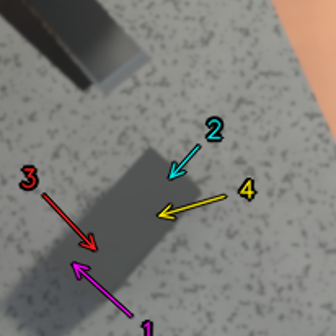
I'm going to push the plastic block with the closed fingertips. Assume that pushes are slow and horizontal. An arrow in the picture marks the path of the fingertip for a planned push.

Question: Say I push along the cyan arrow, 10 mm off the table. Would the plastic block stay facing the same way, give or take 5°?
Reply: Yes.
